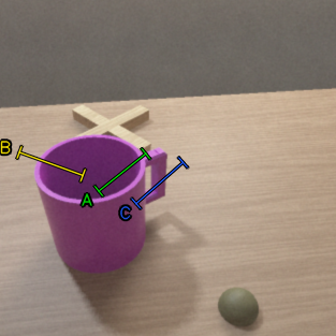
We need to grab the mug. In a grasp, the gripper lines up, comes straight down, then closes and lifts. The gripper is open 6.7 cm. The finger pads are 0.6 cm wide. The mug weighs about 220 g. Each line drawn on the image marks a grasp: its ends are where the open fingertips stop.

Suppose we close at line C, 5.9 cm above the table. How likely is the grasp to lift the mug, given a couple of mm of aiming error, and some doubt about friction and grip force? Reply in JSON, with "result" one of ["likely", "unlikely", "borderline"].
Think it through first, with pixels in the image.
Open fingertips: (136, 203) and (183, 162)
Way in: a finger hits the mug at (137, 181).
Answer: {"result": "unlikely"}
